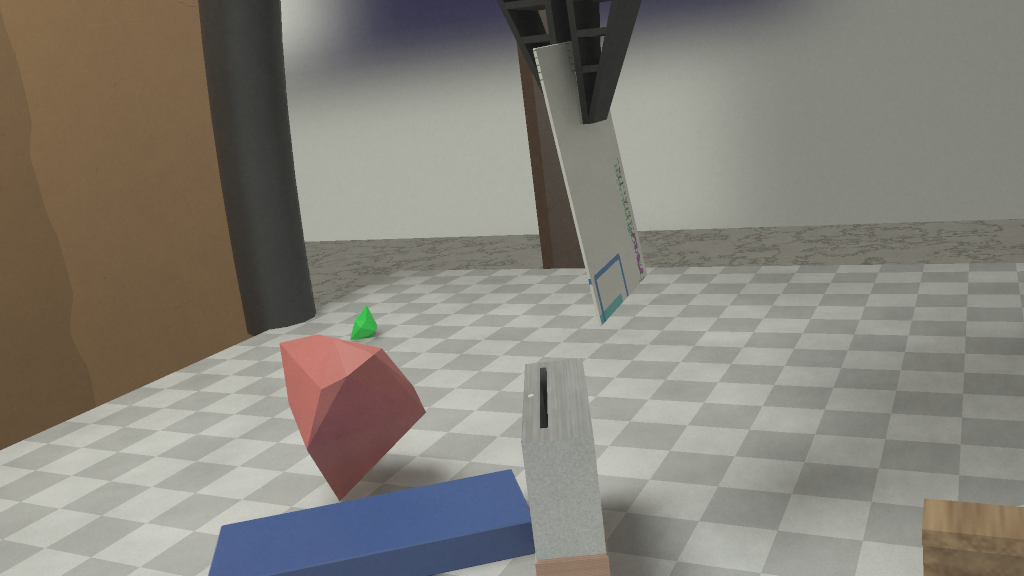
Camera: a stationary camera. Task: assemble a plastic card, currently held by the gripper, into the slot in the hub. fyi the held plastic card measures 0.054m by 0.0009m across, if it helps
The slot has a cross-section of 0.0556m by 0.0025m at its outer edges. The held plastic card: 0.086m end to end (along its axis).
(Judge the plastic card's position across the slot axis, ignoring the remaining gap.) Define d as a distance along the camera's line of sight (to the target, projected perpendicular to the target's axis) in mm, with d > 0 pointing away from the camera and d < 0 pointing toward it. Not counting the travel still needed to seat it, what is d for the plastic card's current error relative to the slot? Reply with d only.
16.7
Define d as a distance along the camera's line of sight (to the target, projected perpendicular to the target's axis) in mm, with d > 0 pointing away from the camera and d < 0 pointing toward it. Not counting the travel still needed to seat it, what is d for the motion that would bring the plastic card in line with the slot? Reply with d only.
-16.7
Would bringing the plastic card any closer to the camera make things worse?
No
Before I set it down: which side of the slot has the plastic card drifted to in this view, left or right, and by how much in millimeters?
Right, 30.3 millimeters
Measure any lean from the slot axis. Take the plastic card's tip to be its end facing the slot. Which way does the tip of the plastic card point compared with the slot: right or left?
Right
